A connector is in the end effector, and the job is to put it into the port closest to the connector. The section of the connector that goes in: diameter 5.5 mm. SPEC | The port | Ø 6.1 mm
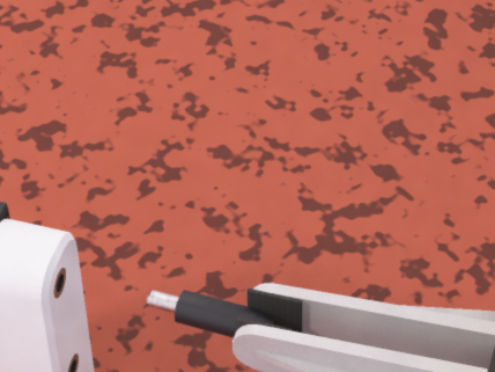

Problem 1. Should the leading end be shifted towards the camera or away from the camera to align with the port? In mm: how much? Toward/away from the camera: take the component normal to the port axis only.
towards, 8.5 mm

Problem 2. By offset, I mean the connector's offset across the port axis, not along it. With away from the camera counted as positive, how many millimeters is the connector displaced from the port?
8.5 mm

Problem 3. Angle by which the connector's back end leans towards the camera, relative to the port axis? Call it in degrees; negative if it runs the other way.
2

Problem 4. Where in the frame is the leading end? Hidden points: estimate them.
(148, 297)

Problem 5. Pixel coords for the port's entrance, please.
(59, 283)

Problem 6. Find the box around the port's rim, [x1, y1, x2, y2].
[56, 273, 63, 292]

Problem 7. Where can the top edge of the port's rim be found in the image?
(62, 273)

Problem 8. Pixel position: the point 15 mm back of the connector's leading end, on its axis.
(192, 309)

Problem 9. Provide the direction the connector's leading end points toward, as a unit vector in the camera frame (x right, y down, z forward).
[-0.95, -0.21, 0.24]

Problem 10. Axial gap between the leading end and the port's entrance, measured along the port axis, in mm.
27.6 mm

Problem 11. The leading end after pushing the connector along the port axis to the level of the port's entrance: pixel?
(69, 279)
